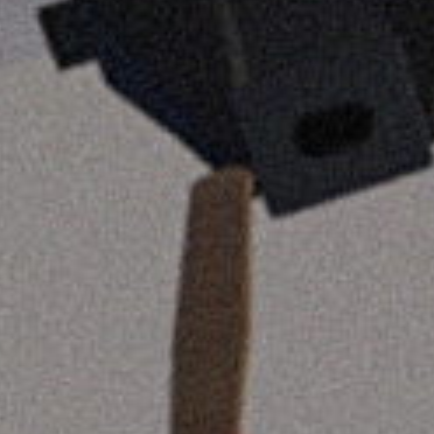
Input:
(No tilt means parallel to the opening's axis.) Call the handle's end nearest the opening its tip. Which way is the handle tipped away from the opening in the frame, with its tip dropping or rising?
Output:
rising
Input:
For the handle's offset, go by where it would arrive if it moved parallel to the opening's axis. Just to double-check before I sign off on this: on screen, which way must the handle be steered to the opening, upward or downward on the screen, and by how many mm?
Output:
Upward, 6.3 mm
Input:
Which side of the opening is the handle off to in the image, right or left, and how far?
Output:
Left, 14.2 mm
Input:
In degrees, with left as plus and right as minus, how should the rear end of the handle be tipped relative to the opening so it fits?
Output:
+3°
